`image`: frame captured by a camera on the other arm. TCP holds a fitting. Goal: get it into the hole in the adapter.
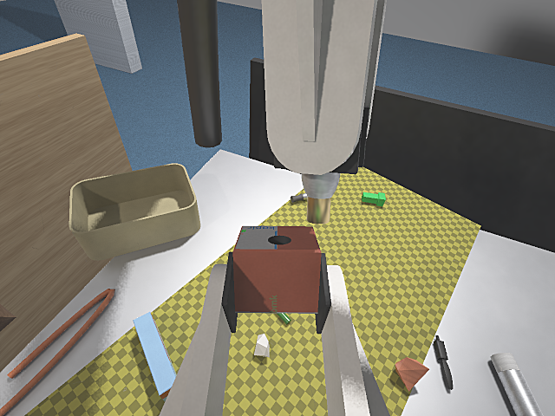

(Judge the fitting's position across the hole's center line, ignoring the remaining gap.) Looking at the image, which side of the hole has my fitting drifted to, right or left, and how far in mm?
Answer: Right, 11.6 mm
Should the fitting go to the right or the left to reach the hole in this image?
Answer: The left
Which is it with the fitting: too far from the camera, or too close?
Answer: Too close to the camera, 2.9 mm.
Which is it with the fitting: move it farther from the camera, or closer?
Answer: Move it farther from the camera, 2.9 mm.
